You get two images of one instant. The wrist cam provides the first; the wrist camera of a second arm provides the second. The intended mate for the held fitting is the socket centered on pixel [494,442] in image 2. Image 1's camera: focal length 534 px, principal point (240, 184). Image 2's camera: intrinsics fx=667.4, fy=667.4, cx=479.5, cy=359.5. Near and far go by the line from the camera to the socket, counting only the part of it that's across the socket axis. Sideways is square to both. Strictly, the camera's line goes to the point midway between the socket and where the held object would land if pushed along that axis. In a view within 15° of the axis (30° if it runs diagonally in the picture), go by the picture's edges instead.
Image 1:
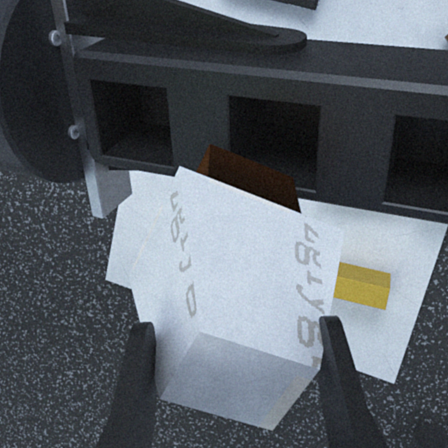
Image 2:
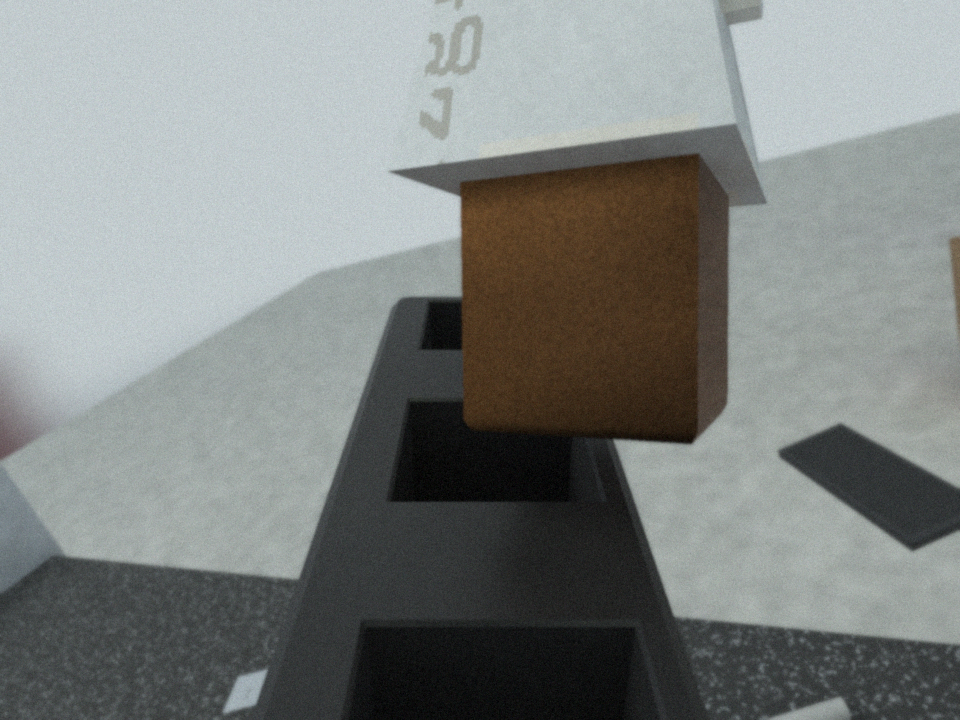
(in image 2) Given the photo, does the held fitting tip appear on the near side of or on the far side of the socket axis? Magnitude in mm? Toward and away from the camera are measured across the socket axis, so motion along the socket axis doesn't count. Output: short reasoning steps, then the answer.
Image 2: tip at (605, 421), socket at (494, 442)
Image 1: tip at (232, 194), socket at (272, 144)
Let g be the gap along the axis, d the offset away from image 2's camera, and s the offset to the right in image 2
s ≈ 13.9 mm
In image 2 it looks 2.7 mm out along the axis: 0.85 g + 0.53 d - 0.05 s = 2.7
In image 1 it looks -1.0 mm across the axis (right is positive): 0.92 d + 0.4 s = -1.0
Solving: g = 8.4 mm, d = -7.1 mm
=> Near side, 7.1 mm
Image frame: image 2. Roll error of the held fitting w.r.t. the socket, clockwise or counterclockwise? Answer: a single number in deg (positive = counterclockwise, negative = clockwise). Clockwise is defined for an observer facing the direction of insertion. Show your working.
Across its tip, its midline runs from (513, 416) to (709, 426)
Matched to the socket, that would run from (505, 422) to (704, 419)
So it's rolled about 26° clockwise
=> -26
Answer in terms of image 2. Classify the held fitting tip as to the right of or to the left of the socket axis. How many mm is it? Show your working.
Tip at (605, 421), socket at (494, 442)
Gap along the axis ≈ 8.5 mm
Pushed straight in, it lands at (599, 480)
Its miss has a component of 106.8 px right
Scale that way ≈ 7.7 px/mm
Offset = 106.8 / 7.7 = 13.9 mm
=> Right, 13.9 mm
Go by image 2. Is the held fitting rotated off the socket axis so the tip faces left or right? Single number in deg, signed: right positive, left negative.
3
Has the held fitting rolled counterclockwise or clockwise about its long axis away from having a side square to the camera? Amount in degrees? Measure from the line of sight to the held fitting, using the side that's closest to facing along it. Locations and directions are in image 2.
Clockwise, 16°
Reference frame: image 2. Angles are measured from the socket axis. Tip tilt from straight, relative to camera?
22° toward the camera.
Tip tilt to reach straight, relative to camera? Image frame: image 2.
22° away from the camera.
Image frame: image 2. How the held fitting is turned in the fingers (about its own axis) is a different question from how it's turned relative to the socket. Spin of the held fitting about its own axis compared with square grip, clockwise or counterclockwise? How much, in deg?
Clockwise, 26°
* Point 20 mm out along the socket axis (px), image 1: (248, 179)
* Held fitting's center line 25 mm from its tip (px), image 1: (234, 248)
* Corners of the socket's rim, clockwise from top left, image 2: (410, 398), (575, 398), (602, 499), (390, 499)
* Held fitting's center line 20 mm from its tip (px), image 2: (604, 252)
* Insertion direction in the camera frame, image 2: [0.00, 0.91, 0.42]
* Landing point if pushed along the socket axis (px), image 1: (243, 180)
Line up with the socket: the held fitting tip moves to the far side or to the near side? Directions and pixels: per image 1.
Near side
